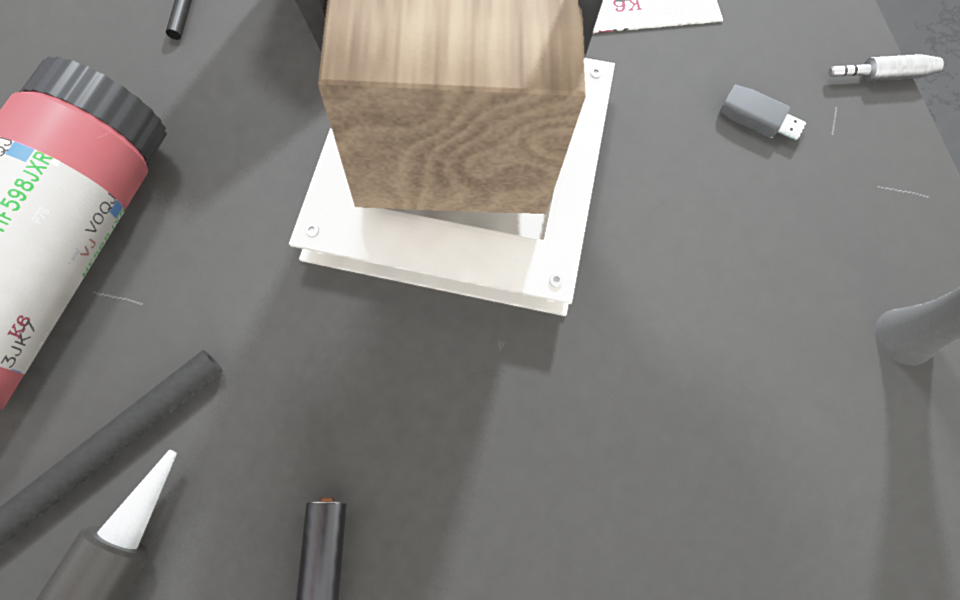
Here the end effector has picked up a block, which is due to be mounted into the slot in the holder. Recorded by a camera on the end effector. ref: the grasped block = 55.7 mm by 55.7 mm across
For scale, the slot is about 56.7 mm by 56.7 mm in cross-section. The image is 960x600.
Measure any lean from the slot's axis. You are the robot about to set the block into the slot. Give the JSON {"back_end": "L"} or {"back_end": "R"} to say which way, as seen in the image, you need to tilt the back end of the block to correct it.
{"back_end": "L"}
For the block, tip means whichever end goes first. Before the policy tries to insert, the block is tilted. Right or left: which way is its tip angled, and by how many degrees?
Left, 3 degrees
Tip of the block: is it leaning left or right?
Left.
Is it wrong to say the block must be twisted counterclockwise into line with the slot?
Yes
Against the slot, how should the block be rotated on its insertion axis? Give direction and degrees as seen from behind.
Clockwise 12°
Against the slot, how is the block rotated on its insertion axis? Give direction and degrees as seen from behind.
Anticlockwise 12°
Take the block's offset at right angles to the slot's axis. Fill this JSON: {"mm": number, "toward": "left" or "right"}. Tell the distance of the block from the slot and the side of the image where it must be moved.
{"mm": 6, "toward": "right"}
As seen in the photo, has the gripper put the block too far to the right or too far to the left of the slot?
It has put it too far to the left.
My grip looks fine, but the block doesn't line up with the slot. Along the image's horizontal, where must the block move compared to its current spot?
To the right of it.
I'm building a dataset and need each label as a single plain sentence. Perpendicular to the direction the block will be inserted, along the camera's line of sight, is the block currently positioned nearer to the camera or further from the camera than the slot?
It is positioned further from the camera.
